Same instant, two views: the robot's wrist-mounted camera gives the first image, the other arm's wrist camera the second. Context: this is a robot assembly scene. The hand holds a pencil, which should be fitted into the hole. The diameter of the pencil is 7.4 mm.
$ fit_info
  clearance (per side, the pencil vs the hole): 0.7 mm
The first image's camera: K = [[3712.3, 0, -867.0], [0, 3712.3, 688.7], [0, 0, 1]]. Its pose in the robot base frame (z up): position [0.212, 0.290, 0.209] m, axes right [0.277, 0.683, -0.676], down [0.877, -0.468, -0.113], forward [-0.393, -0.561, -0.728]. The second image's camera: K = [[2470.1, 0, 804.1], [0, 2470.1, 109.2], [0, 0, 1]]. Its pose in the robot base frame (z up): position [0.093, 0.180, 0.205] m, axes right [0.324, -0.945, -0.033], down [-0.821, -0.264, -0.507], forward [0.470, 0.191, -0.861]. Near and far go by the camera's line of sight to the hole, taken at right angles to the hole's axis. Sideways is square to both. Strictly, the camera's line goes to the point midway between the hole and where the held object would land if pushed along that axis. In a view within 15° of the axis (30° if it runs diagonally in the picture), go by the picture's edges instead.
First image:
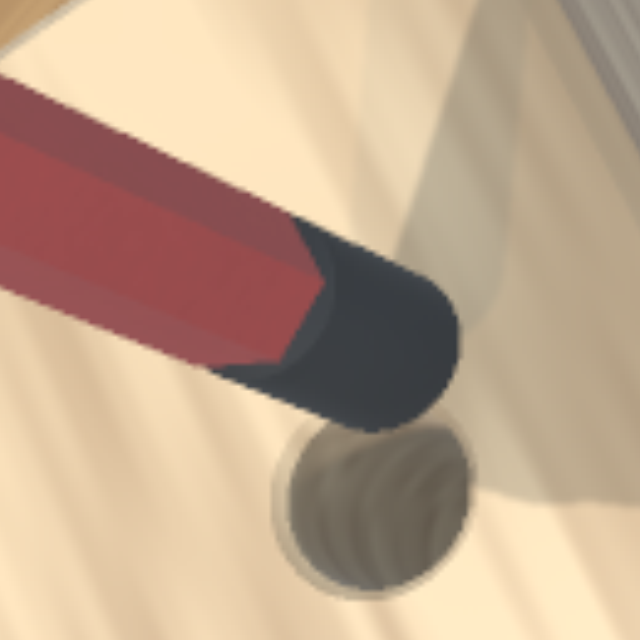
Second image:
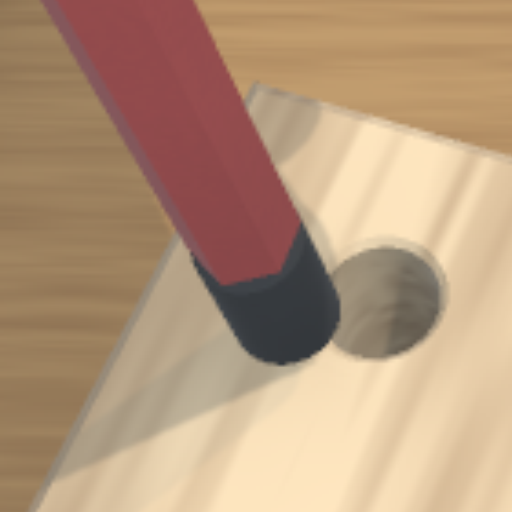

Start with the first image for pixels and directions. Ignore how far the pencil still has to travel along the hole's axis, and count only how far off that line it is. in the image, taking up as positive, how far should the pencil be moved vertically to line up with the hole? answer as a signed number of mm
-6.0 mm
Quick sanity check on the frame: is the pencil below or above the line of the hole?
Above
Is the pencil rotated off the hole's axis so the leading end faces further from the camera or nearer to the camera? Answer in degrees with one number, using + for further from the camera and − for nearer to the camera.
-2
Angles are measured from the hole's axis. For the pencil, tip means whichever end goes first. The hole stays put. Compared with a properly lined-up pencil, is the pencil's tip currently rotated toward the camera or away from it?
The tip is rotated 2° toward the camera.
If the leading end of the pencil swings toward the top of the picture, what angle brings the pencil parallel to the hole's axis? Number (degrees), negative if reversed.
1
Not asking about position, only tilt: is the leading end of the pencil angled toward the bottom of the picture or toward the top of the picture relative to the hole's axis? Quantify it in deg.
Down, 1°
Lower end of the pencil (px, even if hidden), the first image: (391, 355)
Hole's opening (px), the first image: (372, 493)
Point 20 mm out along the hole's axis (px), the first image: (163, 420)
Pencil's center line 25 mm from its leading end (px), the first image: (106, 230)
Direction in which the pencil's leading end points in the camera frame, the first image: [0.69, 0.14, 0.71]
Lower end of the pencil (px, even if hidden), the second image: (290, 320)
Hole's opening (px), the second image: (378, 298)
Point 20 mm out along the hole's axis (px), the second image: (320, 159)
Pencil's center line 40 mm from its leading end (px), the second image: (133, 28)
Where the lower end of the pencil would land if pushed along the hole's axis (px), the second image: (297, 335)
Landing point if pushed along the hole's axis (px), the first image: (413, 364)
